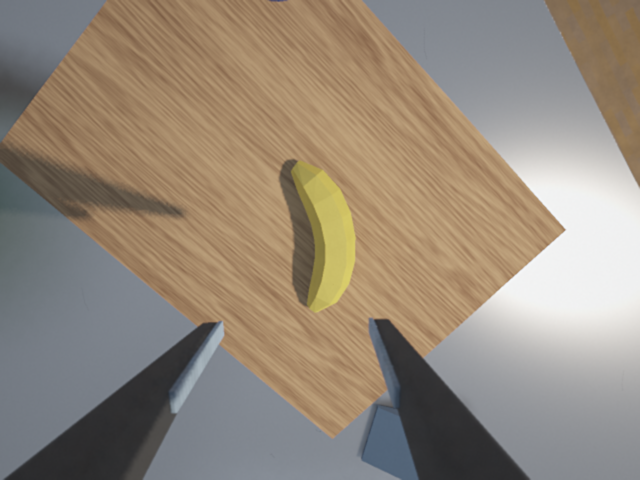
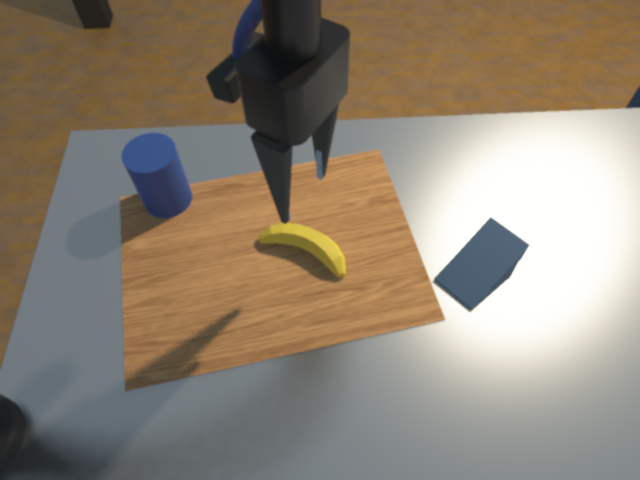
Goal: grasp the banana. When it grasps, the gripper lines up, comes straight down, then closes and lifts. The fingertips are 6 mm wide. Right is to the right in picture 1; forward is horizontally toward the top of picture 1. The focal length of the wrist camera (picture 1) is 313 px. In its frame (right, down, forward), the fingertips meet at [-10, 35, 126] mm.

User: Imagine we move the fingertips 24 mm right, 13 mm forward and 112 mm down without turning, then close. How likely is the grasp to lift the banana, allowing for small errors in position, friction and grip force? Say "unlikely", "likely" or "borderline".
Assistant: borderline

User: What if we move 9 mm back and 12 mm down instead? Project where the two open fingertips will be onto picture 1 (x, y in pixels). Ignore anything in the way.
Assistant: [232, 334] and [363, 331]

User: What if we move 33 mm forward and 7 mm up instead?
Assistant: [212, 252] and [374, 249]

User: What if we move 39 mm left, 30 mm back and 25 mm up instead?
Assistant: [92, 444] and [262, 440]

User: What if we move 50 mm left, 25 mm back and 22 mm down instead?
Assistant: [136, 354] and [256, 351]
